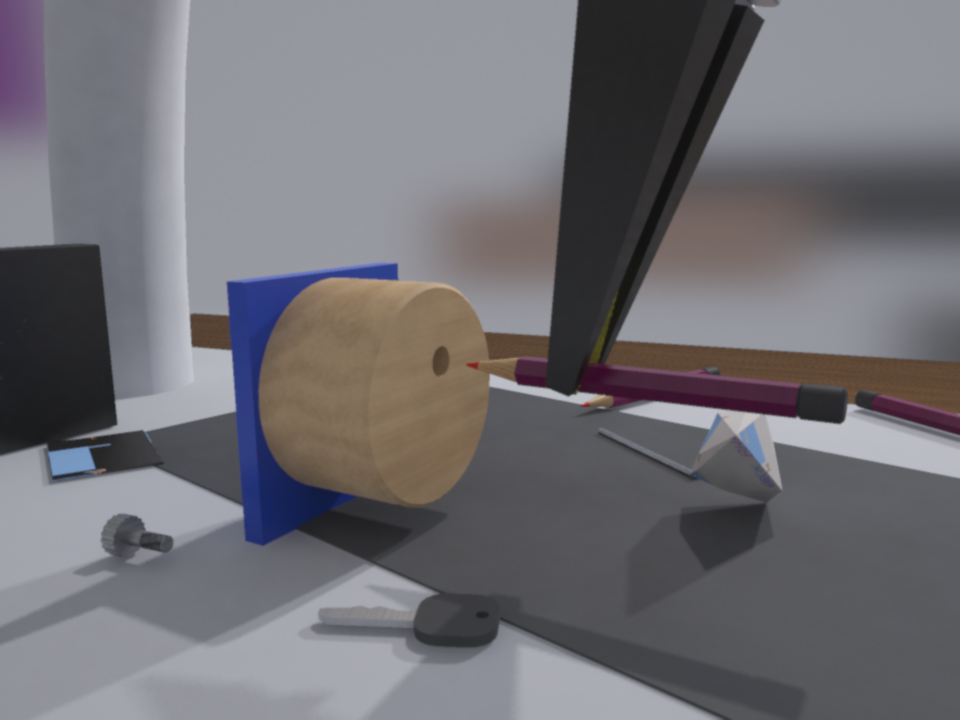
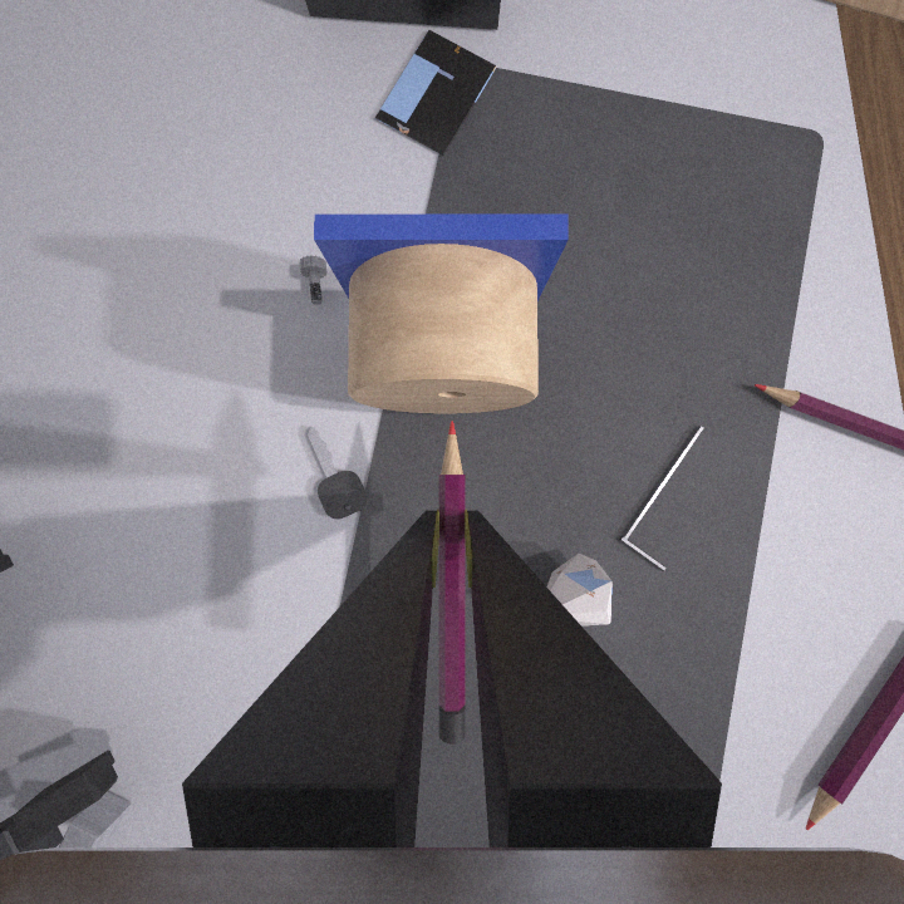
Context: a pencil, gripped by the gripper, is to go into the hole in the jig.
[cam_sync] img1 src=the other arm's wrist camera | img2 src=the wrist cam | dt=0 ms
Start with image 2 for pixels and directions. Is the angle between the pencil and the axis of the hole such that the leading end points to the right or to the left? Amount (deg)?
0.0 deg
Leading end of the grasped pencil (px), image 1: [466, 364]
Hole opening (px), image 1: [441, 361]
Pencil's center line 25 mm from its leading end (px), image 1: [529, 371]
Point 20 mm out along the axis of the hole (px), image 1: [488, 366]
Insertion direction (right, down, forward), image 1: [-0.86, -0.09, 0.50]
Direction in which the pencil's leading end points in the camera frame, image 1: [-0.86, -0.09, 0.50]
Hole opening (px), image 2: [452, 394]
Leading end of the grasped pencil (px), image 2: [451, 421]
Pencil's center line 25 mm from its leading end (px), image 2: [451, 482]
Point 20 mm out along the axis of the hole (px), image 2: [452, 443]
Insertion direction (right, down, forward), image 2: [0.00, -1.00, 0.06]
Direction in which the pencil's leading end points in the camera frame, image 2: [0.00, -1.00, 0.06]
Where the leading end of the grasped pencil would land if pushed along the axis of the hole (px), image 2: [451, 394]
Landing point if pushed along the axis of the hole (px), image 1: [440, 361]
